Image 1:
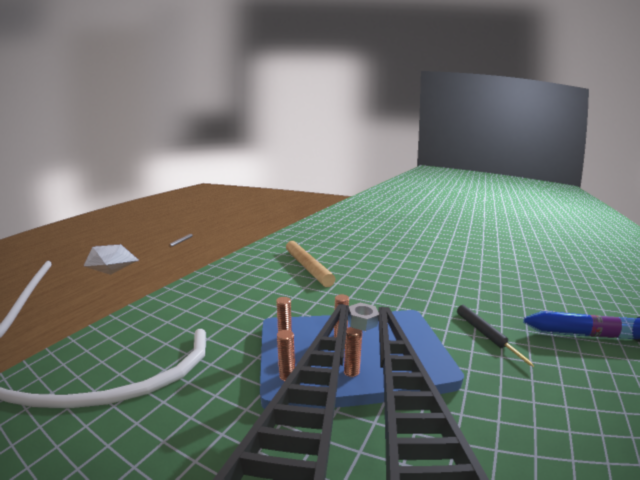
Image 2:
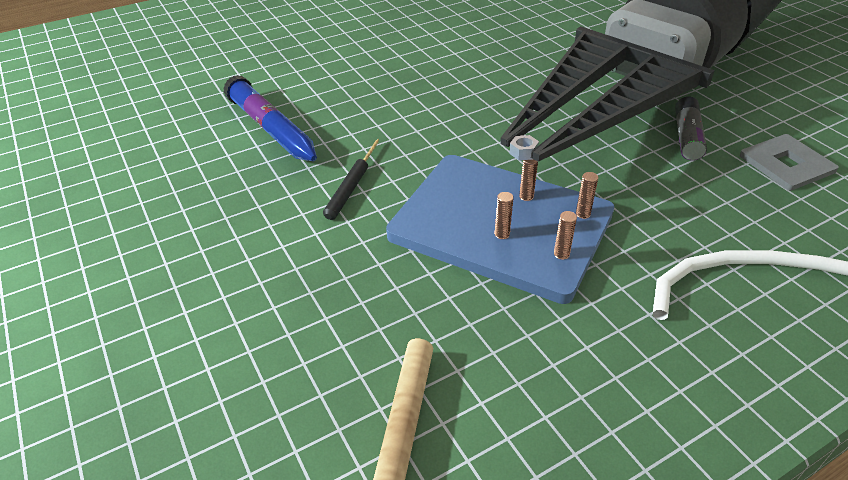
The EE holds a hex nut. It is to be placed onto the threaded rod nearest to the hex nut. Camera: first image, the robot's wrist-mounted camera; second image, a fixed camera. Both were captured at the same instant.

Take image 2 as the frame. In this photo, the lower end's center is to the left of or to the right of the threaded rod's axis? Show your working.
Lower end at (523, 153), threaded rod at (530, 159)
Gap along the axis ≈ 3.1 mm
Pushed straight on, it lands at (523, 158)
Its miss has a component of 7.7 px to the left
Scale that way ≈ 1.94 px/mm
Offset = 7.7 / 1.94 = 4.0 mm
Final answer: left

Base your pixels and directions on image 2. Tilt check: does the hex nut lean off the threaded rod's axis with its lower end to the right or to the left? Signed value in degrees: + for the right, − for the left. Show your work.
Lower end at (523, 153)
10 mm back along its center line: (524, 136)
If it were straight, that would be at (525, 137)
The difference has a component of 0.8 px to the left
At about 1.99 px/mm, that's 0.8 / 1.99 = 0.4 mm
Its tail end leans asin(0.4 / 10) = 2° that way, so its lower end points to the right
Final answer: 2

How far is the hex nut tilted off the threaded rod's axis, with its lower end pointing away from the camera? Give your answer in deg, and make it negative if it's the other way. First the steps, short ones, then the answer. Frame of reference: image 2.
Lower end at (523, 153)
10 mm back along its center line: (524, 136)
If it were straight, that would be at (525, 137)
The difference has a component of 0.5 px further from the camera
At about 1.13 px/mm, that's 0.5 / 1.13 = 0.4 mm
Its tail end leans asin(0.4 / 10) = 2° that way, so its lower end points nearer to the camera
Final answer: -2

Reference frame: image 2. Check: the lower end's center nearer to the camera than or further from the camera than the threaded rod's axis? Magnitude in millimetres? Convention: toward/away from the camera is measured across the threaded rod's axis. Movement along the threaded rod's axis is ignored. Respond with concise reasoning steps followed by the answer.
Image 2: lower end at (523, 153), threaded rod at (530, 159)
Image 1: lower end at (362, 322), threaded rod at (354, 330)
Let g be the gap along the axis, d the offset away from image 2's camera, and s the offset to the right in image 2
s ≈ -4.0 mm
In image 2 it looks 2.6 mm out along the axis: 0.81 g + 0.59 d = 2.6
In image 1 it looks 3.7 mm out along the axis: 0.85 g - 0.46 d - 0.27 s = 3.7
Solving: g = 3.1 mm, d = 0.1 mm
Final answer: further, 0.1 mm

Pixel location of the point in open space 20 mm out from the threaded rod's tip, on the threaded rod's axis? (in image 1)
(356, 292)

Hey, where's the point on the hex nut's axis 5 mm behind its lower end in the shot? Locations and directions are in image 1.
(363, 313)

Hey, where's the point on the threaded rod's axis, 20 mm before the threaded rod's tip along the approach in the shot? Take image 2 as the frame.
(534, 126)

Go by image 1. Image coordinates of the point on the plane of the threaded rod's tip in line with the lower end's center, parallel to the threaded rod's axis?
(361, 328)

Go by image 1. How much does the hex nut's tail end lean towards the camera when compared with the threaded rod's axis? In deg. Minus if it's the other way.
1
